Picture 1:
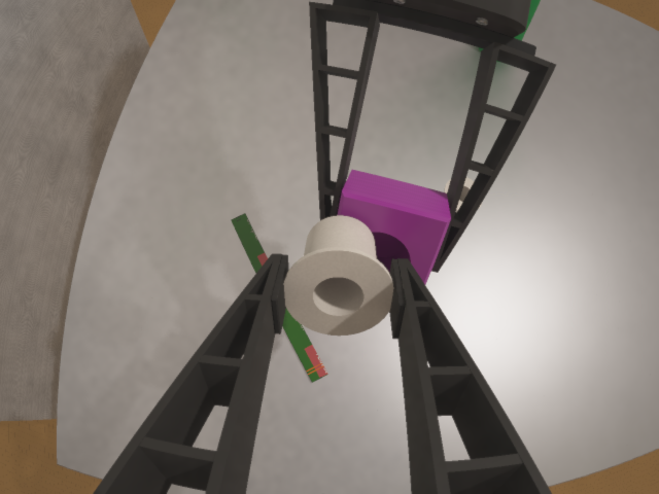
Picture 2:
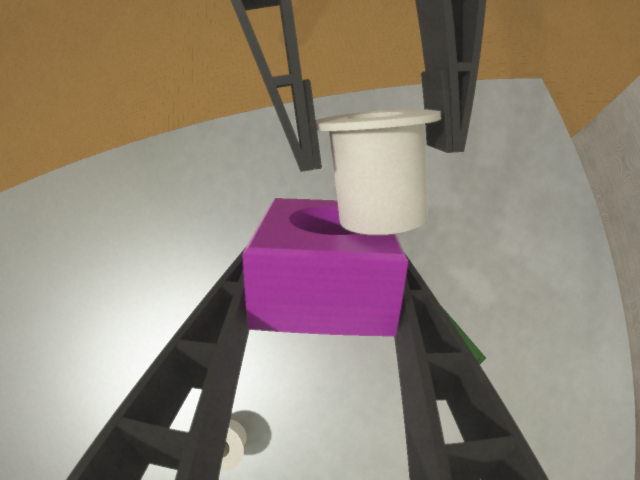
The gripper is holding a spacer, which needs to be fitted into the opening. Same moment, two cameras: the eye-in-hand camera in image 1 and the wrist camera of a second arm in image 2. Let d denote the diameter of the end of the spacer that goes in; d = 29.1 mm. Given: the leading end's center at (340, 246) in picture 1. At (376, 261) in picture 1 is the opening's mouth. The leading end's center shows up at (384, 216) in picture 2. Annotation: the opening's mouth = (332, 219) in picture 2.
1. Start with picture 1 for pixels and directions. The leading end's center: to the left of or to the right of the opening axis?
left
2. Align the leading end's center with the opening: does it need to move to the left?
no
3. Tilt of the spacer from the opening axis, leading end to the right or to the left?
left
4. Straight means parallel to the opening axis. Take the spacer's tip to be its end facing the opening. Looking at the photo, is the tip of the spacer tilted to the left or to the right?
To the left.
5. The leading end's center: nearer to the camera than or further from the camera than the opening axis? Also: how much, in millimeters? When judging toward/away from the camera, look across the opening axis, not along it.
nearer, 5.4 mm
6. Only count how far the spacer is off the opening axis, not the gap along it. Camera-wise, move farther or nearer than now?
Farther
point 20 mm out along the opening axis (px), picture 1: (371, 289)
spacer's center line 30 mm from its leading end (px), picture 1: (338, 291)
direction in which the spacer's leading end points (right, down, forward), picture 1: [0.05, -0.54, 0.84]
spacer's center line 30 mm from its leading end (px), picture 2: (376, 125)
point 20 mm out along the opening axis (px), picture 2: (335, 161)
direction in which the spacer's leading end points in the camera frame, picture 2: [0.13, 0.91, 0.39]
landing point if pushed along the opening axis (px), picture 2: (383, 226)
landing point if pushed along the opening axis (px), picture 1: (341, 241)
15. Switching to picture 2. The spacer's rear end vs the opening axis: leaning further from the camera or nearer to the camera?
nearer
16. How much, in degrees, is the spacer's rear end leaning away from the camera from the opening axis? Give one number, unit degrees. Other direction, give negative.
-2
